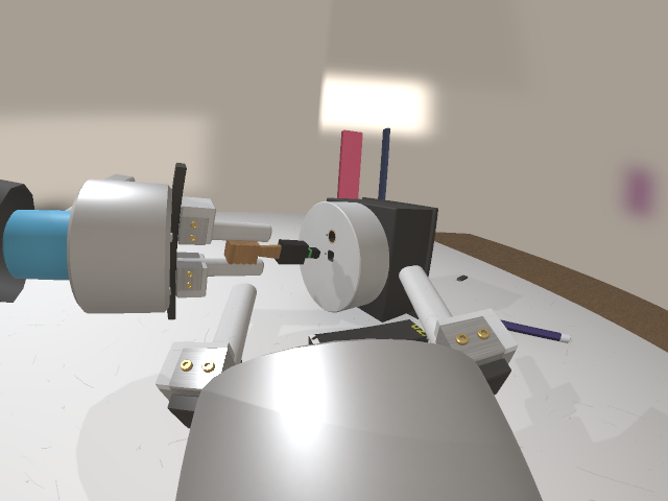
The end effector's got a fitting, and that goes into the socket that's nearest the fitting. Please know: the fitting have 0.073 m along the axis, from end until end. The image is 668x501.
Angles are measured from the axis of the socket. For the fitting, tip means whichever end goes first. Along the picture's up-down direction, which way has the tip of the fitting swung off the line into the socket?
Downward

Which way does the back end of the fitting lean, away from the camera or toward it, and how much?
Toward the camera, 4 degrees.

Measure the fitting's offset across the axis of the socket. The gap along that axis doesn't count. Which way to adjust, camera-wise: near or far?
Far.

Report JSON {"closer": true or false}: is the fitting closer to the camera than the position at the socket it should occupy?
{"closer": true}

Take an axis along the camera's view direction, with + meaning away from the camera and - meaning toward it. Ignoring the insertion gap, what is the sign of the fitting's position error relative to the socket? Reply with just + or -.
-

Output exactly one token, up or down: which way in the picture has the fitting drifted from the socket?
up

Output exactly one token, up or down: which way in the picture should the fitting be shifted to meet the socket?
down

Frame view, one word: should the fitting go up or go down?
down
